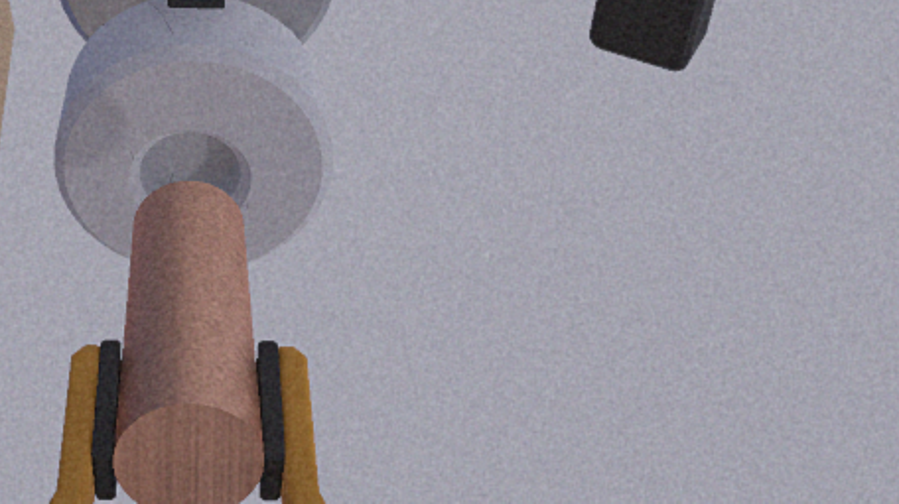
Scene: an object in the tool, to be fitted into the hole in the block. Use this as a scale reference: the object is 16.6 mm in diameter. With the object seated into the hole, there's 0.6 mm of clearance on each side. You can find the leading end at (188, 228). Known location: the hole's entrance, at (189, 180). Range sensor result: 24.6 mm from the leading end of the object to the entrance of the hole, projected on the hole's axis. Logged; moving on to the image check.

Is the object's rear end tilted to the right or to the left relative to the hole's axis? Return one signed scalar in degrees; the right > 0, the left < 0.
0
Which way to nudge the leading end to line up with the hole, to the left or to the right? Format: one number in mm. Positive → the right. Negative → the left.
0
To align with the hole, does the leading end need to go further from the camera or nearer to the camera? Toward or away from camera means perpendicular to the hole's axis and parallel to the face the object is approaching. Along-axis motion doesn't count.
Further
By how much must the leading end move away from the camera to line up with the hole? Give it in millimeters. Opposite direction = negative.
10
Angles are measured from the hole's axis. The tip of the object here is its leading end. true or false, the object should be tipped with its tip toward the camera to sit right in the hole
true
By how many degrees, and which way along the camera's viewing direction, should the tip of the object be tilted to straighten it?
5° toward the camera
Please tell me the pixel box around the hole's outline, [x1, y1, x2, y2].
[139, 138, 240, 220]
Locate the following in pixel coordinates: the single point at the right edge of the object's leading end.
(244, 228)
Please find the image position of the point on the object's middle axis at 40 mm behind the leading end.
(188, 438)
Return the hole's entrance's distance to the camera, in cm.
18.4 cm
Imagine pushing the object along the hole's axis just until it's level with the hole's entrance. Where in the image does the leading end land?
(189, 132)
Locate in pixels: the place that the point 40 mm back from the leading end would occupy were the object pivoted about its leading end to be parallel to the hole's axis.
(185, 461)
